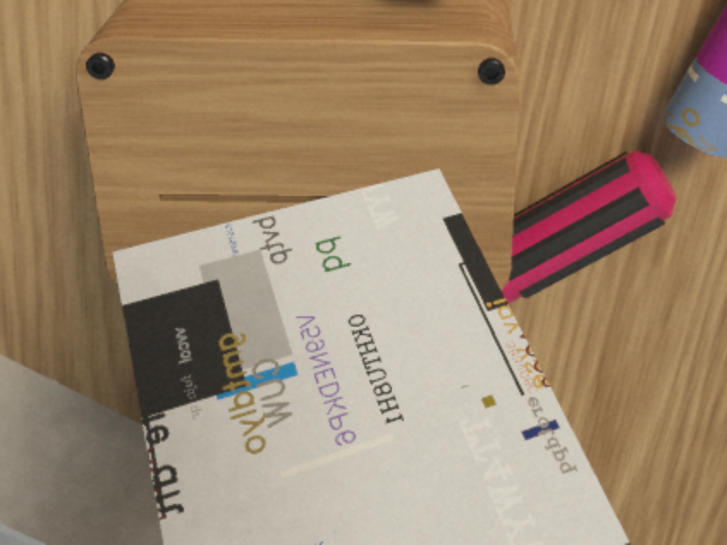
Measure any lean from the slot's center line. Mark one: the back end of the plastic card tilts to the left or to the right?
right
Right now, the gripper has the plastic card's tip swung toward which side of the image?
Left
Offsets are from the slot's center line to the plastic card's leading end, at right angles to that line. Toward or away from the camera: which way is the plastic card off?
Toward the camera
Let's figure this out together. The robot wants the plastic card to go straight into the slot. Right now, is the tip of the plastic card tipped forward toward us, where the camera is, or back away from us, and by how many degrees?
Forward toward us, 11 degrees.
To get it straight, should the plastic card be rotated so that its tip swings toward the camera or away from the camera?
Away from the camera
